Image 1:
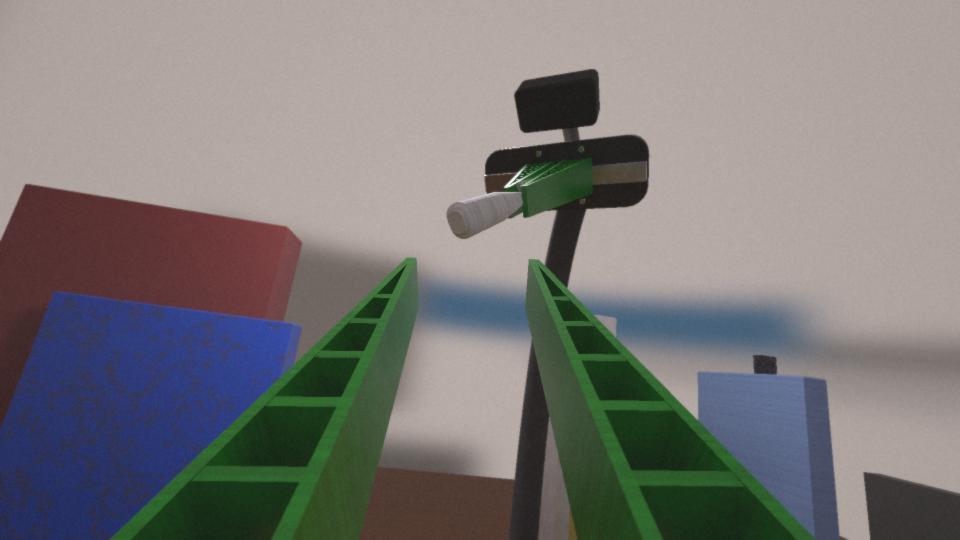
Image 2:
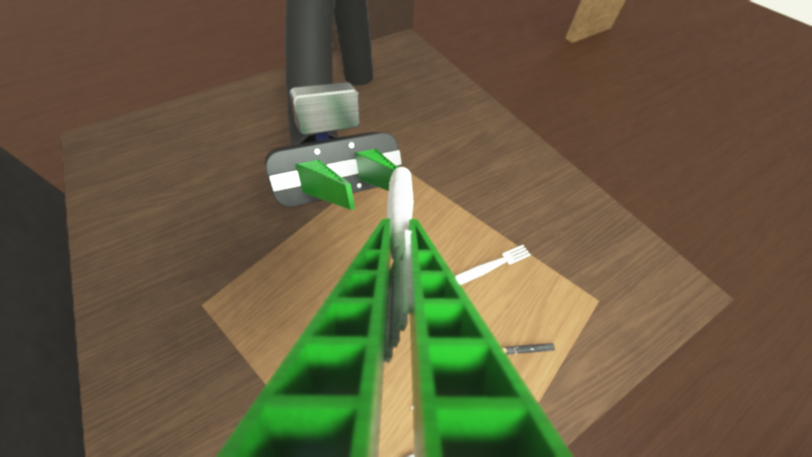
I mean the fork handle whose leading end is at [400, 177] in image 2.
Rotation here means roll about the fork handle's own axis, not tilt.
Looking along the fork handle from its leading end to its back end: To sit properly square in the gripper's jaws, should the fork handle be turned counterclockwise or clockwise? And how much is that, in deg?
18° clockwise

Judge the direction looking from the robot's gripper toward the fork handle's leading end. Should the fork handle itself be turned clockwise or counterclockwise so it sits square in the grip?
Counterclockwise

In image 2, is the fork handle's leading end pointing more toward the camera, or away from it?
Away
